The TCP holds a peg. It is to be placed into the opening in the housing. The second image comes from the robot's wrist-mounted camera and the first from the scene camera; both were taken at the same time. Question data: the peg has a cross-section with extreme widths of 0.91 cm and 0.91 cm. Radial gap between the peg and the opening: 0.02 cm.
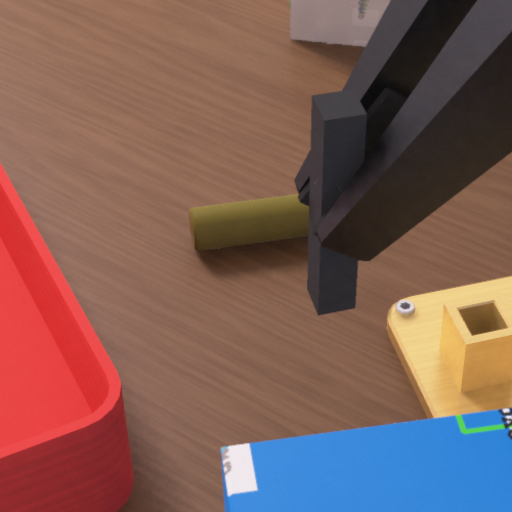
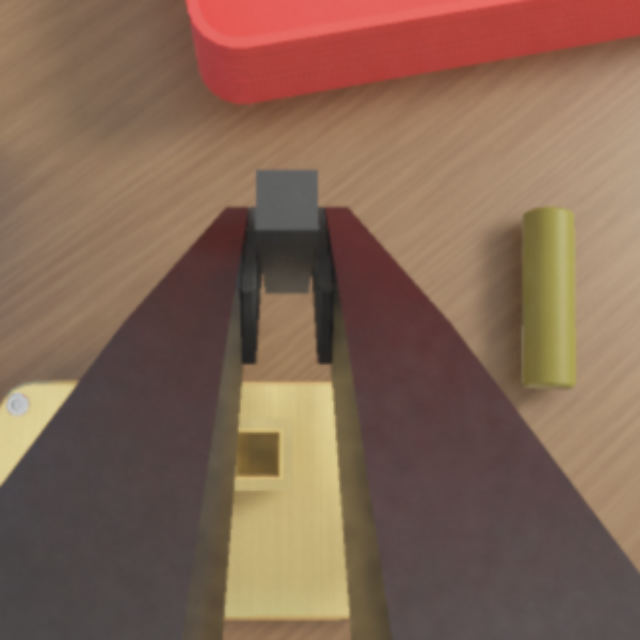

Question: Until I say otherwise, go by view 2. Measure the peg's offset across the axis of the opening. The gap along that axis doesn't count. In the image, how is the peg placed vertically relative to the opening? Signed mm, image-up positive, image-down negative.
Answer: +37.5 mm
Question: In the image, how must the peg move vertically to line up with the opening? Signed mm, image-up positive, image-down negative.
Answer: -37.5 mm
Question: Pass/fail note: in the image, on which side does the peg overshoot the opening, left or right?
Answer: Right
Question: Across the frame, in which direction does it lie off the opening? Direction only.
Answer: right
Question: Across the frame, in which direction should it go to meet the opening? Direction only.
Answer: left
